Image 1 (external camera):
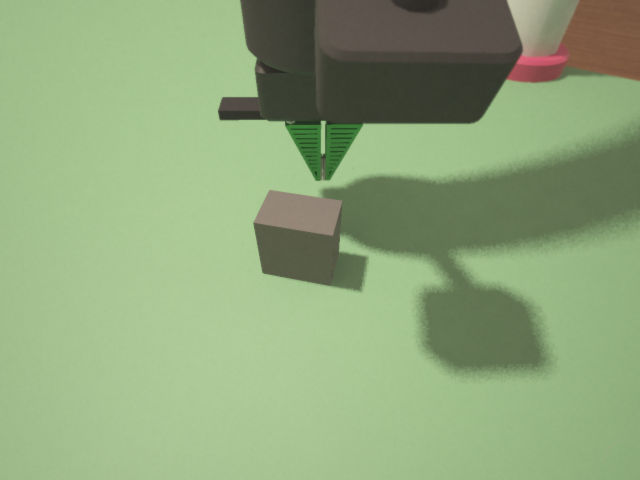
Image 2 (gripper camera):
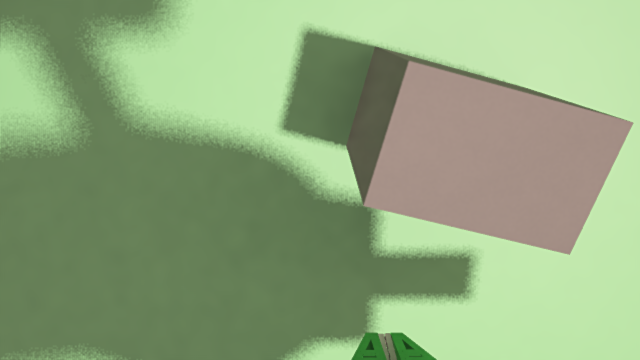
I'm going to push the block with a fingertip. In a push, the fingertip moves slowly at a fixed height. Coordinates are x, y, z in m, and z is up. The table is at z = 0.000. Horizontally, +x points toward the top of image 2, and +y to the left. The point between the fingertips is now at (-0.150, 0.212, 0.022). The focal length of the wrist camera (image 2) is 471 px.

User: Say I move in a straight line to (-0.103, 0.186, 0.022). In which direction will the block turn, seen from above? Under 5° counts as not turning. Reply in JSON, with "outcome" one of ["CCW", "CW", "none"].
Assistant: {"outcome": "CCW"}

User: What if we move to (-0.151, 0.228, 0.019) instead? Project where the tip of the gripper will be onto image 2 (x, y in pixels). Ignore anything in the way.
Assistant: (318, 336)

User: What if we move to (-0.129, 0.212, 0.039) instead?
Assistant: (401, 310)

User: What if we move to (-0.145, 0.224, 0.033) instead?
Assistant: (338, 357)
